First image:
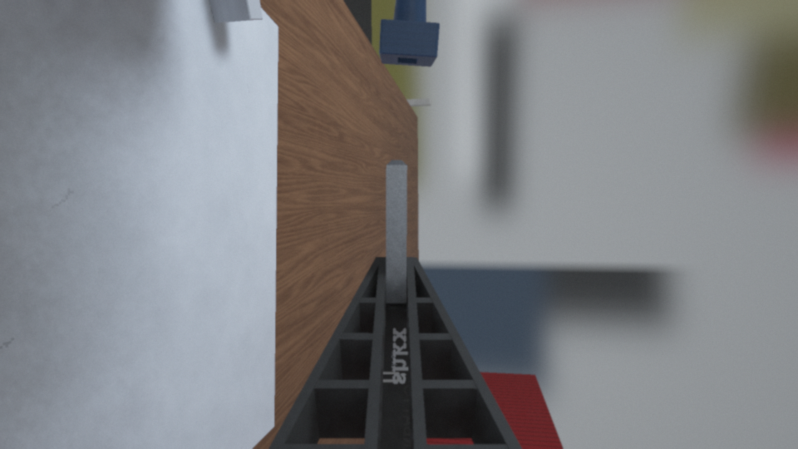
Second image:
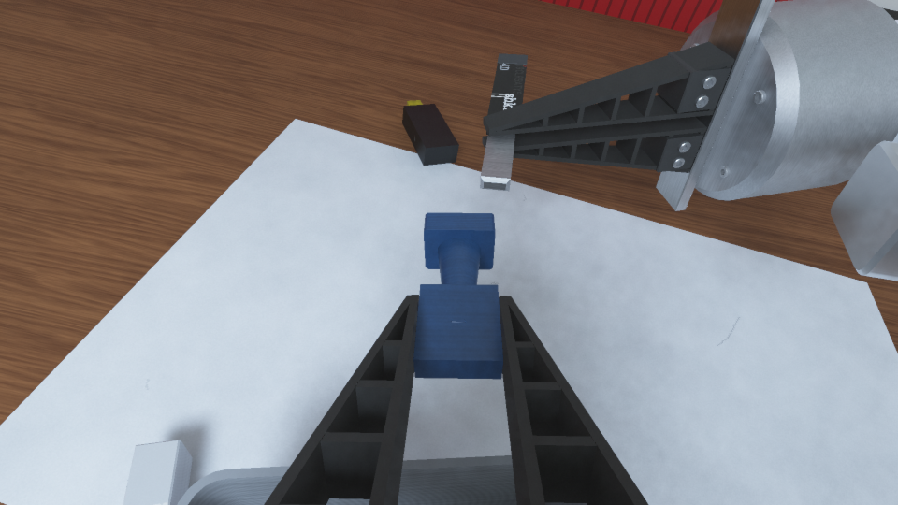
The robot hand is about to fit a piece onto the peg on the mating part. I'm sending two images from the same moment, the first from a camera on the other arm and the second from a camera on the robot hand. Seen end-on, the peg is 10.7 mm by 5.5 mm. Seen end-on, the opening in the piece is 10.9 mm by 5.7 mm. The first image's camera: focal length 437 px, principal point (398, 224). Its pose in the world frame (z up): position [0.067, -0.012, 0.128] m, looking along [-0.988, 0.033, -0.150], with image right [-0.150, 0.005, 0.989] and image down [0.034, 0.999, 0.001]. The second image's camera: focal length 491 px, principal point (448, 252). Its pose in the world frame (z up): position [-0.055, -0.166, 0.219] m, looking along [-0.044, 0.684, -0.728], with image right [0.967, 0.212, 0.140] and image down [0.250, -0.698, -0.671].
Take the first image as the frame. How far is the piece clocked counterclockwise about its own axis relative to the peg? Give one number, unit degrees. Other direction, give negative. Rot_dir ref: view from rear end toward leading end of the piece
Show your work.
Across its leading end, its midline runs from (380, 59) to (434, 62)
Matched to the peg, that would run from (380, 59) to (434, 62)
So it's rolled about 0°
Final answer: 0
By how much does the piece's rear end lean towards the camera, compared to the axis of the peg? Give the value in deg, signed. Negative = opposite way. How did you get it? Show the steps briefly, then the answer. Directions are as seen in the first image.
Leading end at (407, 60)
10 mm back along its center line: (409, 23)
If it were straight, that would be at (407, 24)
The difference has a component of 1.7 px towards the camera
At about 1.27 px/mm, that's 1.7 / 1.27 = 1.3 mm
Its rear end leans asin(1.3 / 10) = 7° that way, so its leading end points away from the camera
Final answer: +7
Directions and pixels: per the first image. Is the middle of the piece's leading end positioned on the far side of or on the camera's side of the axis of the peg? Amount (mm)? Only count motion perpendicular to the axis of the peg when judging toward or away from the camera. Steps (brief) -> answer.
The first image: leading end at (407, 60), peg at (396, 161)
The second image: leading end at (459, 232), peg at (494, 185)
Let g be the gap along the axis, d the offset away from the first image's camera, and s the offset to the right in the first image
s ≈ 2.9 mm
In the first image it looks 28.7 mm out along the axis: 1.0 g - 0.05 d = 28.7
In the second image it looks -8.8 mm across the axis (right is positive): -1.0 d - 0.05 s = -8.8
Solving: g = 29.1 mm, d = 8.7 mm
Final answer: 8.7 mm to the far side
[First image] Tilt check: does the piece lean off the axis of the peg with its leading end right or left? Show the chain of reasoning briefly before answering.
Leading end at (407, 60)
10 mm back along its center line: (409, 23)
If it were straight, that would be at (407, 24)
The difference has a component of 2.0 px right
At about 3.5 px/mm, that's 2.0 / 3.5 = 0.6 mm
Its rear end leans asin(0.6 / 10) = 3° that way, so its leading end points left
Final answer: Left
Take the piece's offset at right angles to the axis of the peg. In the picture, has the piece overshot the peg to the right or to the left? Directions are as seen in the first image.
It has overshot to the right.
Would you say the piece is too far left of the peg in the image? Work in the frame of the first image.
No
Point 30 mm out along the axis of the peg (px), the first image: (397, 48)
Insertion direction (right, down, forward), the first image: [0.00, 1.00, 0.09]
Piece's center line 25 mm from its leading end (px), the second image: (458, 290)
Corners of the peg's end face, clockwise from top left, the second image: (483, 181), (506, 183), (505, 190), (483, 188)
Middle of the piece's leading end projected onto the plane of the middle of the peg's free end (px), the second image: (470, 177)
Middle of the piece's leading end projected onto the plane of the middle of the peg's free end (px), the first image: (406, 162)
